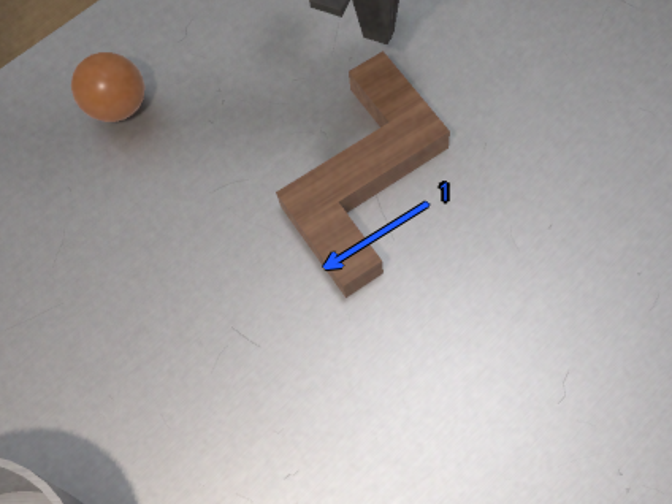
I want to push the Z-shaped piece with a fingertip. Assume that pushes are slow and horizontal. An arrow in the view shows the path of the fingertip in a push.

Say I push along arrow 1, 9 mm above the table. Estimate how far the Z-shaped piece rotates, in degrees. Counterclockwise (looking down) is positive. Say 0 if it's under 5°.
-17
